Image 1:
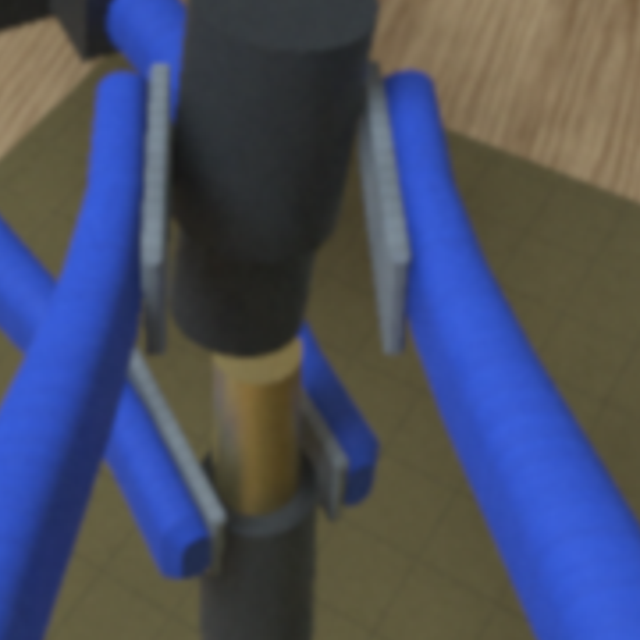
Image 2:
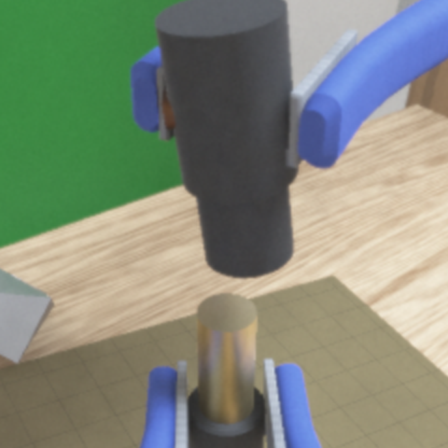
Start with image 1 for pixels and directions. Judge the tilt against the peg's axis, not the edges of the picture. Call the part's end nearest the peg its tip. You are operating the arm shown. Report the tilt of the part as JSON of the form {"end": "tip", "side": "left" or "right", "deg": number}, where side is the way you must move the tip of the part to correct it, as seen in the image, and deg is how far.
{"end": "tip", "side": "right", "deg": 6.7}

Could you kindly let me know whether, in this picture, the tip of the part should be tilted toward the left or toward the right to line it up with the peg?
The tip should be tilted toward the right.

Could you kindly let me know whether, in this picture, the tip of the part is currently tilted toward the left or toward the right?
The tip is tilted toward the left.

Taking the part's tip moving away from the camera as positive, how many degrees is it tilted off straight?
-1.7°

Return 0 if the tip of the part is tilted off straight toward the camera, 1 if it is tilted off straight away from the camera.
0

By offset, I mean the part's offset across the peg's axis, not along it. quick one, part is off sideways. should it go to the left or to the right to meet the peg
to the right

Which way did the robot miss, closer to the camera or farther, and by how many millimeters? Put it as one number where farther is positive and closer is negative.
-4 mm

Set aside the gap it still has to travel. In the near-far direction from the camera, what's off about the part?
It's too near the camera.

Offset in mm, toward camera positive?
4 mm
